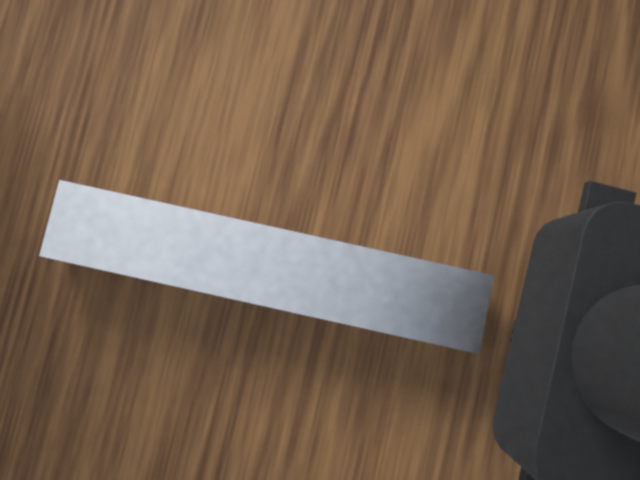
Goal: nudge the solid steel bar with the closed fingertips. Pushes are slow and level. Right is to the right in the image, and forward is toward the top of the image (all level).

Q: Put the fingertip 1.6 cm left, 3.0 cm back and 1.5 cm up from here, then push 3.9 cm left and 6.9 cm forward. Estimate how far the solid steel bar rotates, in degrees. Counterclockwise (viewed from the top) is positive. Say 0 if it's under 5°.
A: 16
